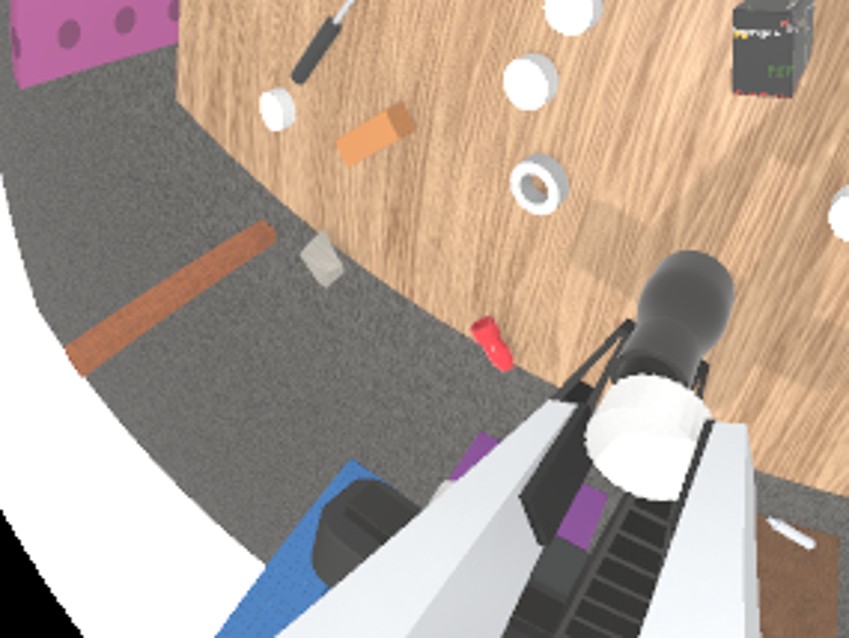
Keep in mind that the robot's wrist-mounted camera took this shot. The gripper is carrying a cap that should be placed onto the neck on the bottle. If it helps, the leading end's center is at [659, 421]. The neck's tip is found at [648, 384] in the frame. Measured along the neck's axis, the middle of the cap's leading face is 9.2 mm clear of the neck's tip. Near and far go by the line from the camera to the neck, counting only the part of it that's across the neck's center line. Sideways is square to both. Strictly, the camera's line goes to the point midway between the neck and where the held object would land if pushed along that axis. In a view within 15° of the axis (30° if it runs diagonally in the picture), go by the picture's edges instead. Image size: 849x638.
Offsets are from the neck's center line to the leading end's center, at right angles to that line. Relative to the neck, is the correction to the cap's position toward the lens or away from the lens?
Toward the lens
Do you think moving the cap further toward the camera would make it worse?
No
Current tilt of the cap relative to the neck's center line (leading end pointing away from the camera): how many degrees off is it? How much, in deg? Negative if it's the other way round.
-7
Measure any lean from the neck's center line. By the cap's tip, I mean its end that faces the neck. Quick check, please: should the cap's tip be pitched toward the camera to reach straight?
No
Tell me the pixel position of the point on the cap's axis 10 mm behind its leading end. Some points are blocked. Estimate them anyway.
[646, 450]
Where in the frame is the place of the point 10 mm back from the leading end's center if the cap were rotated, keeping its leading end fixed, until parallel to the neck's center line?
[650, 446]
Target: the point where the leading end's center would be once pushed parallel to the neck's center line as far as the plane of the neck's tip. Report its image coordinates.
[667, 400]
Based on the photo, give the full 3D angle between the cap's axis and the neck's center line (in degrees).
7 degrees
